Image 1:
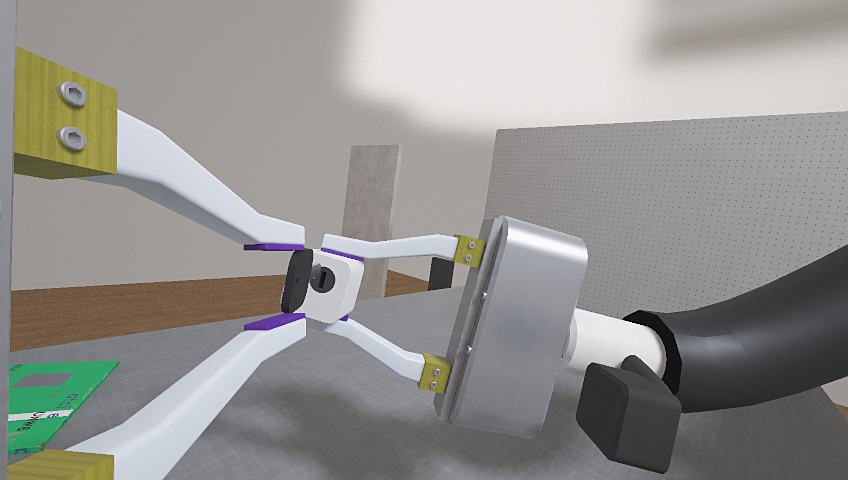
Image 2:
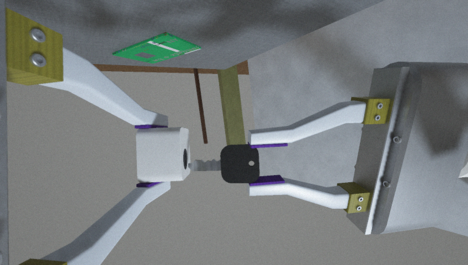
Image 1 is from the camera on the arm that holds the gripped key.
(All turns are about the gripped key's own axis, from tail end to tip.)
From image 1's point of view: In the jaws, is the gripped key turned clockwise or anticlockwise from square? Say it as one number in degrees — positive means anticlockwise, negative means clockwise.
-13
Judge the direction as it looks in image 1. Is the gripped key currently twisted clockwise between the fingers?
yes
